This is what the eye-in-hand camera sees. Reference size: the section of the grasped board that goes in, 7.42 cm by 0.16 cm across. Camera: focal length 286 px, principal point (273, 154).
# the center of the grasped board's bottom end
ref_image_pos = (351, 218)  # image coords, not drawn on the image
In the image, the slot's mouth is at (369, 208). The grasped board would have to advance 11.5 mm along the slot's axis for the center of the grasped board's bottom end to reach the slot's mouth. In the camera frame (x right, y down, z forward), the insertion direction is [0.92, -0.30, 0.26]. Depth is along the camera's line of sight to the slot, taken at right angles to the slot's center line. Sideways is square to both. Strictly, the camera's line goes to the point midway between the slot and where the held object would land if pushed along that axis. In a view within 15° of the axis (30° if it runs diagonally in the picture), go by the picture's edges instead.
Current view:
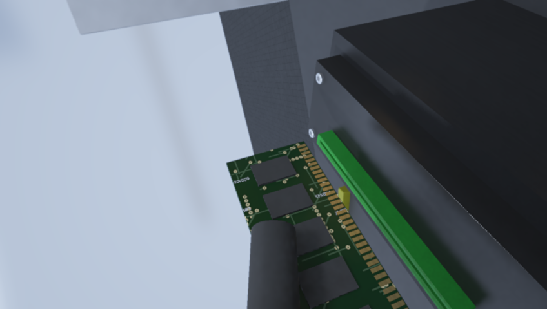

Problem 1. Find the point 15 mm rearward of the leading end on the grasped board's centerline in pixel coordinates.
(310, 233)
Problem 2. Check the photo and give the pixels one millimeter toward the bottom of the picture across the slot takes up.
2.9
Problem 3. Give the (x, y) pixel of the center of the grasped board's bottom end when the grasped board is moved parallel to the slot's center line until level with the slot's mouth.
(380, 206)
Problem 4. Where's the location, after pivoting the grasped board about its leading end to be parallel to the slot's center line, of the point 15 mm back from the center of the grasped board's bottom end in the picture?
(311, 235)
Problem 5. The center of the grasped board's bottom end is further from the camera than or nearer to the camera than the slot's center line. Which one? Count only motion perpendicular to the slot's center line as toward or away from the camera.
Nearer
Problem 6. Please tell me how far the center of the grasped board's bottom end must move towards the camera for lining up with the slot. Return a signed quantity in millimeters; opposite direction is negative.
-8
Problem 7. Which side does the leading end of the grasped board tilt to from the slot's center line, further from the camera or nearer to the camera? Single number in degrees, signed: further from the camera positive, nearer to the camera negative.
-0.8
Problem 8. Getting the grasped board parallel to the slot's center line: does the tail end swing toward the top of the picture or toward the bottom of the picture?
Down
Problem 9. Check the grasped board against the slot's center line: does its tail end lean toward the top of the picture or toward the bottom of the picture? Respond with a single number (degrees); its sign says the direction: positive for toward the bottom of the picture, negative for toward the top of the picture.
-2.3
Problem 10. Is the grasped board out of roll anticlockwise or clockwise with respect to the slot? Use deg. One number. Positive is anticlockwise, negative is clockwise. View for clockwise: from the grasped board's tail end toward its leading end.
0.0
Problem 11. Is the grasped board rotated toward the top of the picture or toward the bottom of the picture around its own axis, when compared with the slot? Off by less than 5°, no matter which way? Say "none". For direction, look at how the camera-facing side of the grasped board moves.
none
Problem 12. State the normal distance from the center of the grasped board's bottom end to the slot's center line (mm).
8 mm
